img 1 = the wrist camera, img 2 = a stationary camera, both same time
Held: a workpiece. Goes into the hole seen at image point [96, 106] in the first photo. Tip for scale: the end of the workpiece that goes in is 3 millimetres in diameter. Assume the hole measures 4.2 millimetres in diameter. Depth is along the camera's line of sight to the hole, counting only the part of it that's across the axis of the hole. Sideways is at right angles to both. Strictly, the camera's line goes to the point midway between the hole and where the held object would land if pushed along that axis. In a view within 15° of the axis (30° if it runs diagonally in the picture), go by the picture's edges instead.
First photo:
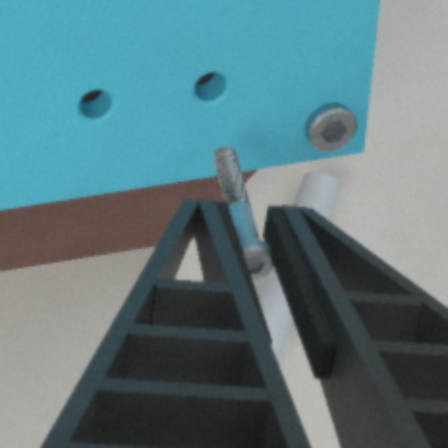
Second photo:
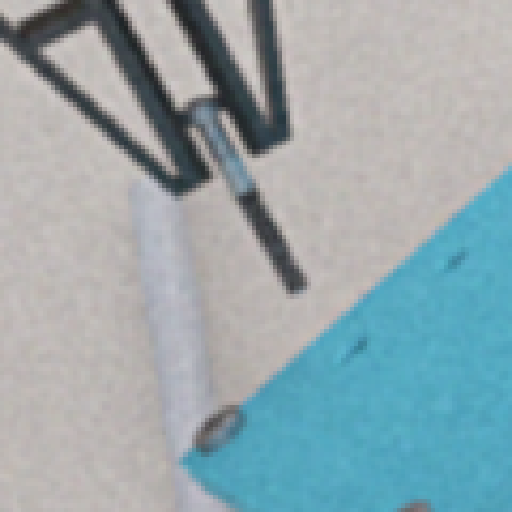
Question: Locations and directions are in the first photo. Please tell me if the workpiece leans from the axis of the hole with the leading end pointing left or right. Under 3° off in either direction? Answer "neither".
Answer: Right
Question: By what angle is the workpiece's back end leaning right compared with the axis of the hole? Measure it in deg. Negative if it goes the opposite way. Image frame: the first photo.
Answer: -9
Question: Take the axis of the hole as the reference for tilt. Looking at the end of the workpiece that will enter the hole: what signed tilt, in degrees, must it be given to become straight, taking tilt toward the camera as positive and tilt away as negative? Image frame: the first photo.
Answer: 8°
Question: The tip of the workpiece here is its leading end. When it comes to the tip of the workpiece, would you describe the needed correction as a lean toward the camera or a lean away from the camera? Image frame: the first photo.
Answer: Toward
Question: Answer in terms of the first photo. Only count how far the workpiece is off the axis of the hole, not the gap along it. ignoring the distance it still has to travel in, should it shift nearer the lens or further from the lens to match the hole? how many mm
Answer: nearer the lens, 11 mm
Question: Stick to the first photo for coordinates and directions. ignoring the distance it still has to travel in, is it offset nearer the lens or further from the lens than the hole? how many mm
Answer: further from the lens, 11 mm
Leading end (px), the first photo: [224, 155]
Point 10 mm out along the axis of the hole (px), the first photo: [115, 146]
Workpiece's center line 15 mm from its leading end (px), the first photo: [240, 218]
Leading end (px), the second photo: [299, 290]
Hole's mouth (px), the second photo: [450, 262]
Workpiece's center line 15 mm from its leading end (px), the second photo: [237, 177]
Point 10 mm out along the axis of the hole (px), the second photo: [395, 196]
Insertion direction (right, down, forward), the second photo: [0.55, 0.73, 0.41]
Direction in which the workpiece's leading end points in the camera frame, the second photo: [0.37, 0.83, 0.41]
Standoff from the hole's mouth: 8 mm
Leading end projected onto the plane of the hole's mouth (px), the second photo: [342, 340]
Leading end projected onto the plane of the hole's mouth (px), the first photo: [206, 124]
